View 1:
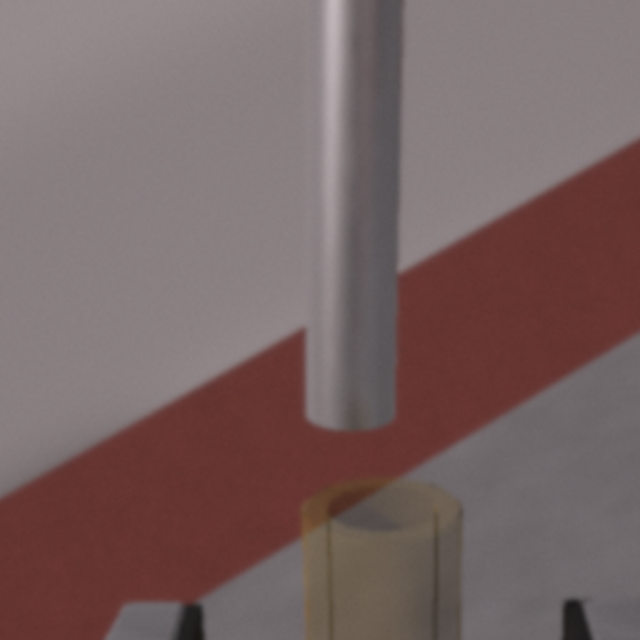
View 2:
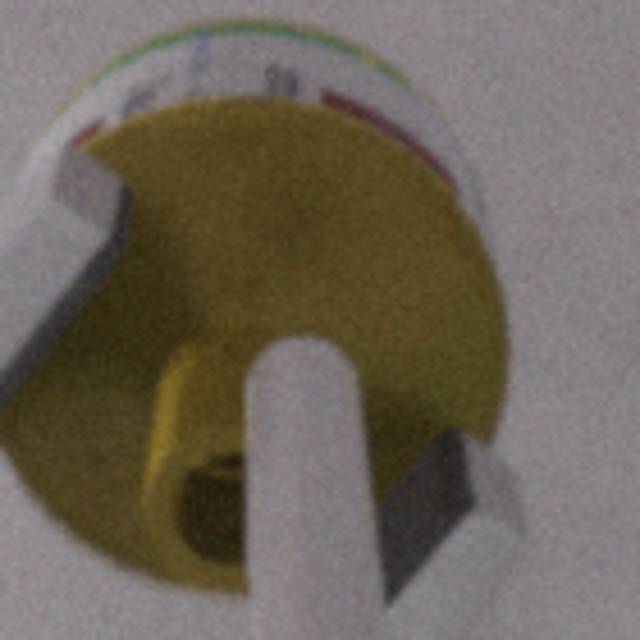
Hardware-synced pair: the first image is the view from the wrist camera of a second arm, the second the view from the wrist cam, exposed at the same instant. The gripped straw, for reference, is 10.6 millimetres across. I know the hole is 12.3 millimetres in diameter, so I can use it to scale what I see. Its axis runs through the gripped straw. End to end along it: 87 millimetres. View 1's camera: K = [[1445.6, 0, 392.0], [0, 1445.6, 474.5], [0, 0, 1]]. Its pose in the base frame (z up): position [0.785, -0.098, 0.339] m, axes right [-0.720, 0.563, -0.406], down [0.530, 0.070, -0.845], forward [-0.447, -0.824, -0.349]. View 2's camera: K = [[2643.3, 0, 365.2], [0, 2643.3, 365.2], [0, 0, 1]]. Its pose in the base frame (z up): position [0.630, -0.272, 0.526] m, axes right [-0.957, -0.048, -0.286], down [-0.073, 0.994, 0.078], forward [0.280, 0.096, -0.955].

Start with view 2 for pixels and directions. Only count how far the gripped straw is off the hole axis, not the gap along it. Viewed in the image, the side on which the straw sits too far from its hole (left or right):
Right
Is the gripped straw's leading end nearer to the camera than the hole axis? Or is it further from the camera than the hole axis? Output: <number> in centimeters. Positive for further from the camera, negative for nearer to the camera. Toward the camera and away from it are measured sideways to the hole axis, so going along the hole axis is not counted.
-1.51
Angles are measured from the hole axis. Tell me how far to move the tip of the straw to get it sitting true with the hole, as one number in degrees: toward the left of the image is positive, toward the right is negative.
-1.7°
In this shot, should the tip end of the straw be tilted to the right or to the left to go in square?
It should be tilted to the right.
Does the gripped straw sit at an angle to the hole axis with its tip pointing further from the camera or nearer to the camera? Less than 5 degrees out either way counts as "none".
none
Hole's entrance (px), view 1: [382, 507]
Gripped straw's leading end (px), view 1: [350, 415]
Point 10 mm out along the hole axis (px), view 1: [381, 423]
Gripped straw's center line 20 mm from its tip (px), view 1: [352, 251]
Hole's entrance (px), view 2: [233, 510]
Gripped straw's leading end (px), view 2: [302, 389]
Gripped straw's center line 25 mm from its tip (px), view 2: [309, 494]
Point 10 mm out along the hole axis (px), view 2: [230, 552]
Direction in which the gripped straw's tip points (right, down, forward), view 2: [-0.05, -0.36, 0.93]
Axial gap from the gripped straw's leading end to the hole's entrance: 0.51 cm
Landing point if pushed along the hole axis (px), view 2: [302, 371]
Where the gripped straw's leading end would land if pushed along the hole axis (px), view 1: [351, 454]
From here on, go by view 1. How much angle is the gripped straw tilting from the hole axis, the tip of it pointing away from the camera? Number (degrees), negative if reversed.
-0.4
